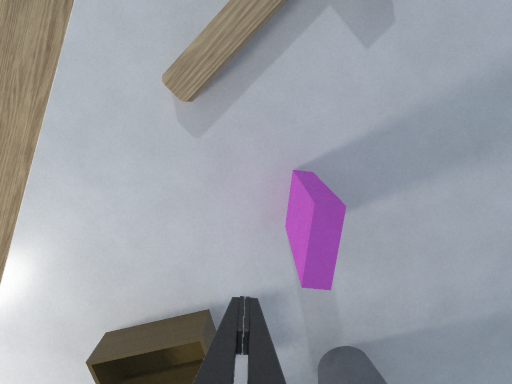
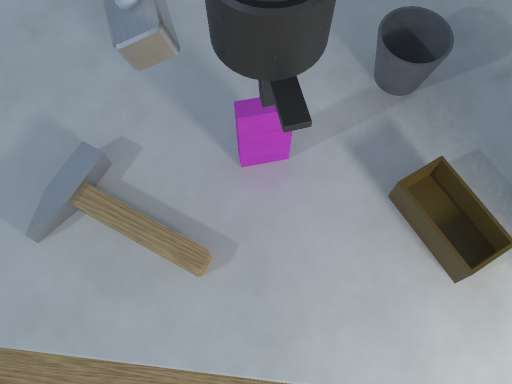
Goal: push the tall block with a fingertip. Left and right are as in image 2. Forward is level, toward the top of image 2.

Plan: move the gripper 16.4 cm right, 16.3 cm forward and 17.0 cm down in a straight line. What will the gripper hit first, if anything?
The cup
